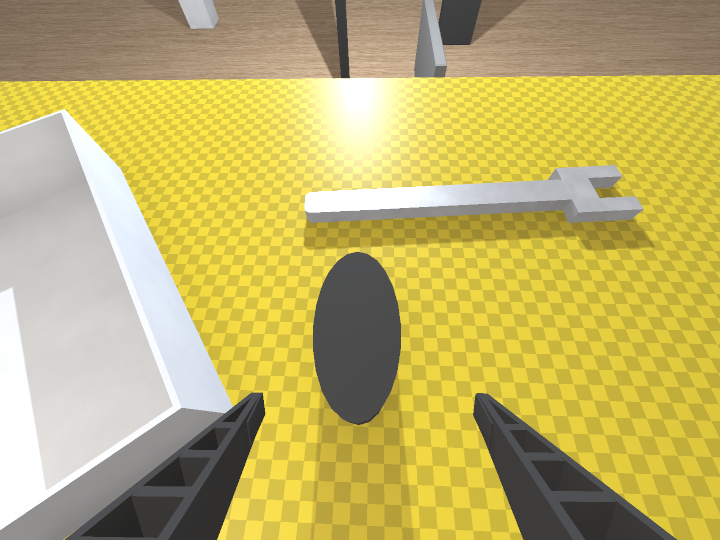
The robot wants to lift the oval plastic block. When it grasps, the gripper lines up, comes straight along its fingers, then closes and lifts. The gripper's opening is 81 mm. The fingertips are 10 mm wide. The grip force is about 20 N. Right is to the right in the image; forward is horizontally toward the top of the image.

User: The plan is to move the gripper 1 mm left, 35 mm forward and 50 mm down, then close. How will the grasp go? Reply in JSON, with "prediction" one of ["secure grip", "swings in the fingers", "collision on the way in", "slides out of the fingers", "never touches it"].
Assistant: {"prediction": "secure grip"}
